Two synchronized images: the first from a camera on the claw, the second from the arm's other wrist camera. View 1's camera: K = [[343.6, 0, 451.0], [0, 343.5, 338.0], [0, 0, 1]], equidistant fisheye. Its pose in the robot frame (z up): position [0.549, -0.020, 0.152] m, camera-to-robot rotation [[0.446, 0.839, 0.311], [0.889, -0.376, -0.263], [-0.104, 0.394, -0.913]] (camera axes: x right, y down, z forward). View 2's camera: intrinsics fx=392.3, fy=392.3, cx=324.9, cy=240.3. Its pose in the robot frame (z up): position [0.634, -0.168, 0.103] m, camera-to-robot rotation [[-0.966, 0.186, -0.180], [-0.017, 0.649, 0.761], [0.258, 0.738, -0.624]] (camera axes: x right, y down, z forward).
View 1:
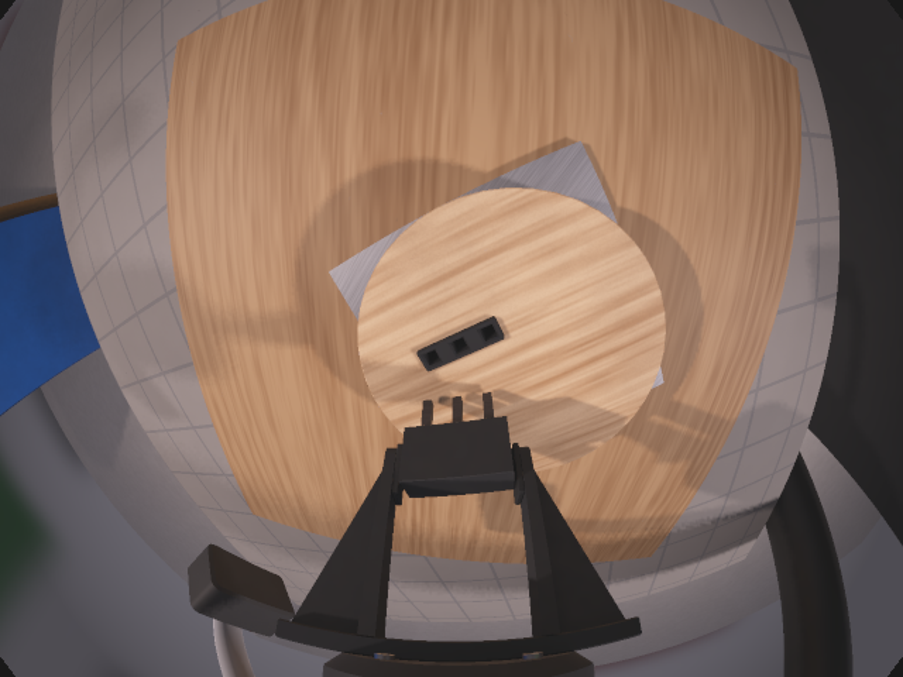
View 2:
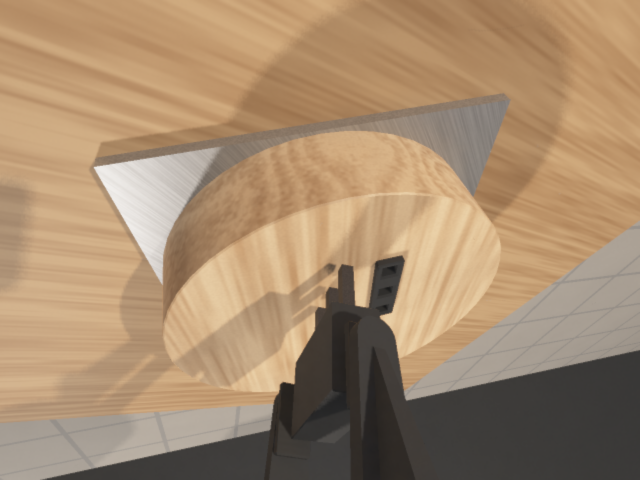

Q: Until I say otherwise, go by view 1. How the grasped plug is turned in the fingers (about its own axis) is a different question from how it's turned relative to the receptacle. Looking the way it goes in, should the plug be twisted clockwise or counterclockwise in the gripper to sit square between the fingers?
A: It should be twisted clockwise in the gripper.

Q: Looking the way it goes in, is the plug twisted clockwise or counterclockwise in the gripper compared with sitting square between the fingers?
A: It's twisted counterclockwise in the gripper.

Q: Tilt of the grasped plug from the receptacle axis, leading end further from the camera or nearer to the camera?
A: Nearer

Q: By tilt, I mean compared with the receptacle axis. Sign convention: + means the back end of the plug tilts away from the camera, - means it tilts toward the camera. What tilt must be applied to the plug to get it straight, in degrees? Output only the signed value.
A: -13.7

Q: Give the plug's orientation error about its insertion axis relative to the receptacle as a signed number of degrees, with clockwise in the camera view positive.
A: 18.1°

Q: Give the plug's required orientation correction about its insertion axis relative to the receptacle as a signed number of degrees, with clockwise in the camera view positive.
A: -18.1°

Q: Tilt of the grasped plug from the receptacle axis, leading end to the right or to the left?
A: Left

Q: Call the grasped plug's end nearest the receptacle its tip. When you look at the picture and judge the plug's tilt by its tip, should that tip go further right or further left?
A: The tip should go further right.

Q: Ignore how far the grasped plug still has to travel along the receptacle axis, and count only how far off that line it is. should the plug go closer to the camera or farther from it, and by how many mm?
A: closer to the camera, 22.5 mm

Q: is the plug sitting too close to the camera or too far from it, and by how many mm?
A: too far from the camera, 22.5 mm

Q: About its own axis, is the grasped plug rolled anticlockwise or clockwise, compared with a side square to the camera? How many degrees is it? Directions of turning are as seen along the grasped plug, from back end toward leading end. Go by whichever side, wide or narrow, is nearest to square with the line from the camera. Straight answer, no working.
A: 9.7° anticlockwise

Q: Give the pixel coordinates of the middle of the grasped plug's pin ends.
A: [457, 399]

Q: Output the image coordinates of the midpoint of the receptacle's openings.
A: [459, 346]

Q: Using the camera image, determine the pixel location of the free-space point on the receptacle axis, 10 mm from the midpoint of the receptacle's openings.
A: [457, 358]

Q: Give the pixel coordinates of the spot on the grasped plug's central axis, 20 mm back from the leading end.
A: [457, 440]

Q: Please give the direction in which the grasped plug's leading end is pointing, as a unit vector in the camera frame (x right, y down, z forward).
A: [0.01, -0.61, 0.79]

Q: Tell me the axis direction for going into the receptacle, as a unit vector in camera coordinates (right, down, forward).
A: [0.10, -0.39, 0.91]

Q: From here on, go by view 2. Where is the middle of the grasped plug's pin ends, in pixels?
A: [332, 290]

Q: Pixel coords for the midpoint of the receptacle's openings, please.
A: [386, 292]

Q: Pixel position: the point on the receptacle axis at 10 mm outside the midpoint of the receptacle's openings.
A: [396, 316]

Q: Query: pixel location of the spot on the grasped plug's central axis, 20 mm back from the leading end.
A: [333, 349]

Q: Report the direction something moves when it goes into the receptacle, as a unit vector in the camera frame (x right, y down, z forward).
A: [-0.26, -0.74, 0.62]

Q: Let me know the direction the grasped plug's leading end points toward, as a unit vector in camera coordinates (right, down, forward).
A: [0.01, -0.74, 0.67]

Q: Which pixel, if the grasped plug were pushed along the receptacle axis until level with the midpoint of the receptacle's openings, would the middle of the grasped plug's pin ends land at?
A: [331, 287]

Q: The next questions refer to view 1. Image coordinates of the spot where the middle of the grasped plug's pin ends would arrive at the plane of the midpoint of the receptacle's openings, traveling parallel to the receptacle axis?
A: [457, 397]

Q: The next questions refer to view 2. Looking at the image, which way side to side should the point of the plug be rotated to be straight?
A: Left

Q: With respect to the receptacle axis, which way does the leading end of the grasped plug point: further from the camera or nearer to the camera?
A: Further

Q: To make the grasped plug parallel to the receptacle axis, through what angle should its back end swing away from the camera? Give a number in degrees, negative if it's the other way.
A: +6.0
